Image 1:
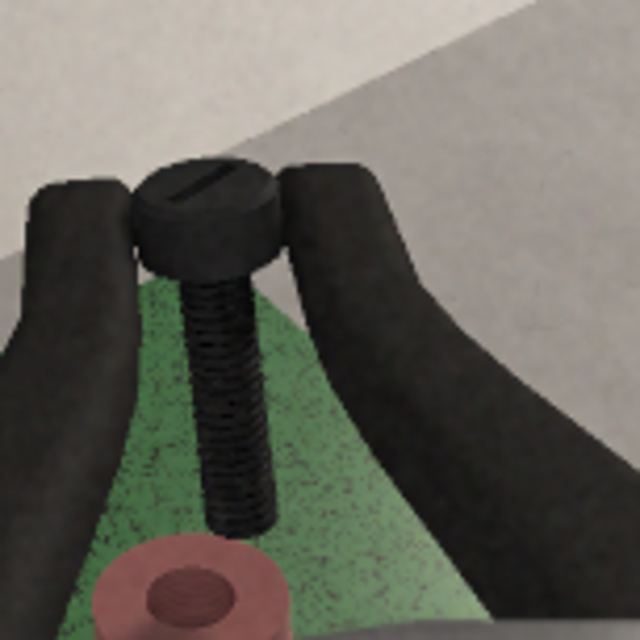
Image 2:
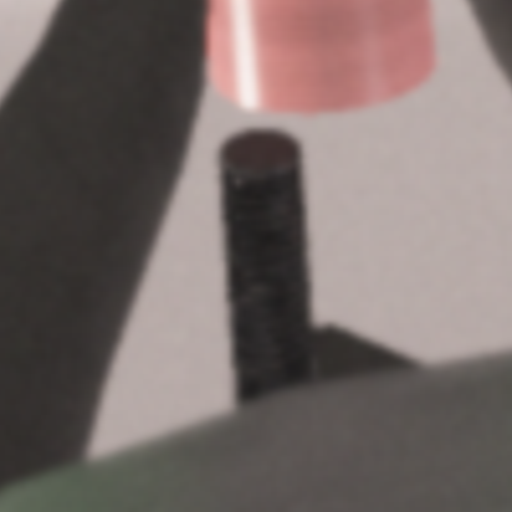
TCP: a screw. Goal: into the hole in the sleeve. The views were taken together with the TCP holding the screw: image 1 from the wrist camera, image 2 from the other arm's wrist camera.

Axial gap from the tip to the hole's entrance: 4 mm
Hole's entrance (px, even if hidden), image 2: [324, 65]
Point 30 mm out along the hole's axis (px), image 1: [162, 164]
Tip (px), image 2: [259, 148]
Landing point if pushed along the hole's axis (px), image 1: [245, 570]
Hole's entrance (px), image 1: [190, 597]
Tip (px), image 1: [242, 519]
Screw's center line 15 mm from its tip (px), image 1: [217, 301]

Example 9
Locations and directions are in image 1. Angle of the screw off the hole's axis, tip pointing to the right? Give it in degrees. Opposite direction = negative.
3

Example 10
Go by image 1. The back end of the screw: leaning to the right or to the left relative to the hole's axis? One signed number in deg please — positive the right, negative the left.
-3
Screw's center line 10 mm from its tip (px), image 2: [270, 314]

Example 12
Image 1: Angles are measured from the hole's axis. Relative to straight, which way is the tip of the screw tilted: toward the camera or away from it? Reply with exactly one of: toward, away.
toward

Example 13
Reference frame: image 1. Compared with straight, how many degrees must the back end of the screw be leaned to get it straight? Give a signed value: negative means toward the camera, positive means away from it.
-4°
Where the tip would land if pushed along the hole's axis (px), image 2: [253, 82]

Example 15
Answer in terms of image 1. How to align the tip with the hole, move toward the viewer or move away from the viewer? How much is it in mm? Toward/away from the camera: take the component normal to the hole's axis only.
2 mm toward

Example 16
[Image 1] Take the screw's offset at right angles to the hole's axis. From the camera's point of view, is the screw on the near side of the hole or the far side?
The far side.
